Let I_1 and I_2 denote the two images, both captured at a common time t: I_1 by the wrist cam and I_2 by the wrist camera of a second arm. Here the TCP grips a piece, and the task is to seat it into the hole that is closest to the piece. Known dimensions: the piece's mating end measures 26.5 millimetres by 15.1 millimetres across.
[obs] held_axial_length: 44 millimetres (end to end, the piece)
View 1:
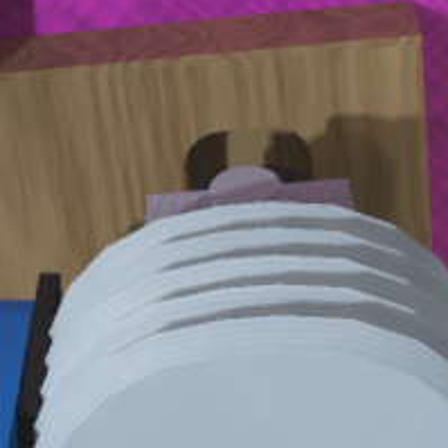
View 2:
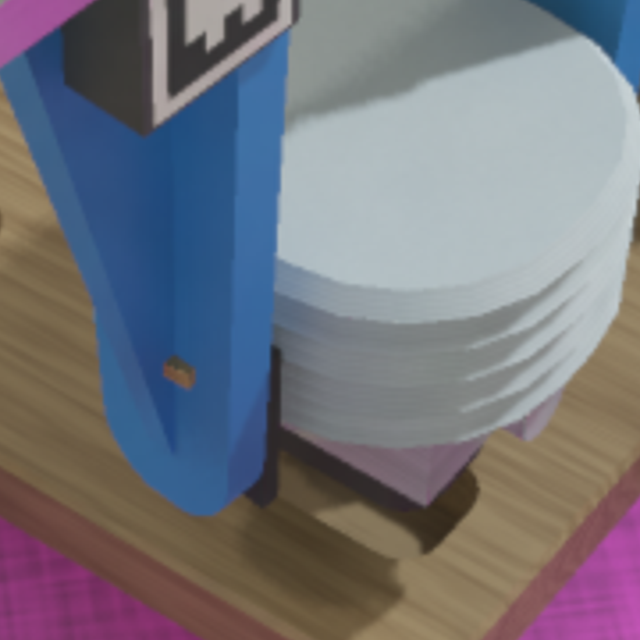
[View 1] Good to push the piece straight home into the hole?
Yes. It's lined up and straight, so slide it straight in.

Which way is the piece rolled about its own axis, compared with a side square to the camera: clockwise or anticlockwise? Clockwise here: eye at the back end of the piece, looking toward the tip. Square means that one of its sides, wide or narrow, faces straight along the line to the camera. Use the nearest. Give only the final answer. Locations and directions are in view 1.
anticlockwise

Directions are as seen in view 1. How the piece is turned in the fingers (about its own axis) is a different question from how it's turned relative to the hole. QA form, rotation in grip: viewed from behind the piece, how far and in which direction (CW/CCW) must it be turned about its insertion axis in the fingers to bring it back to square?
6° CW

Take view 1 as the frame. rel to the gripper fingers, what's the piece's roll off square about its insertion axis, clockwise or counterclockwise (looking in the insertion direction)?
counterclockwise
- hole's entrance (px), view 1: x=254, y=223
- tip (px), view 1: x=257, y=258
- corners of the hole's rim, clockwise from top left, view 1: x=180, y=134, x=308, y=123, x=324, y=308, x=203, y=318
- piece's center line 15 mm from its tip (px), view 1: x=262, y=342
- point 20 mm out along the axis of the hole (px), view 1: x=262, y=330
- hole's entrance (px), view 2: x=351, y=467
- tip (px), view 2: x=353, y=425
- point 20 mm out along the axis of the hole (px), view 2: x=359, y=339
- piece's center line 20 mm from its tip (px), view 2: x=361, y=290
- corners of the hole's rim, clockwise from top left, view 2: x=291, y=367, x=497, y=480, x=414, y=573, x=207, y=455
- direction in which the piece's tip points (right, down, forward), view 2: [0.03, 0.54, 0.84]
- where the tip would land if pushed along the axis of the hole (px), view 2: x=351, y=467
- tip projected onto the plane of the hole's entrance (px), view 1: x=254, y=224
